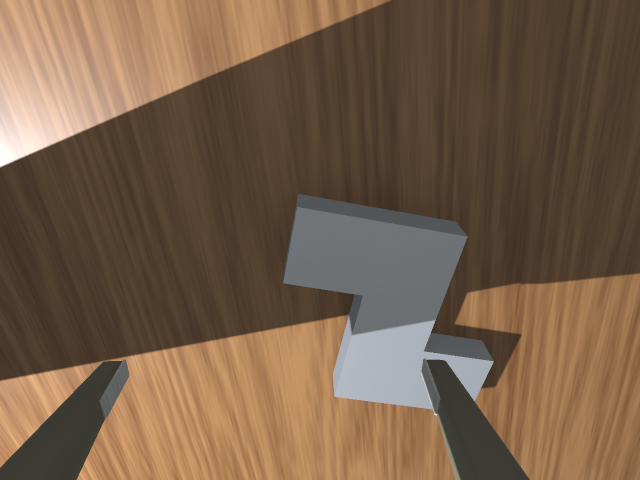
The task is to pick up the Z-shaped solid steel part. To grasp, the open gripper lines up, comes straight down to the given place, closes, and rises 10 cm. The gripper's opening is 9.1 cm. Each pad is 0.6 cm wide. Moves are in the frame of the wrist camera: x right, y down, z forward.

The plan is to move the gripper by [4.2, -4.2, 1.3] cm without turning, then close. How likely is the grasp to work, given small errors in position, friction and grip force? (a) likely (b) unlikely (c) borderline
c

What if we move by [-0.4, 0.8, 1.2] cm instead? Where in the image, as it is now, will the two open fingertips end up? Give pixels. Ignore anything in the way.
[133, 380] and [402, 378]

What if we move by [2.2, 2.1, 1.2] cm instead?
[210, 420] and [479, 418]

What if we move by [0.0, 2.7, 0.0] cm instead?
[128, 454] and [422, 451]

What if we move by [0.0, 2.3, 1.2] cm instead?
[143, 424] and [413, 422]
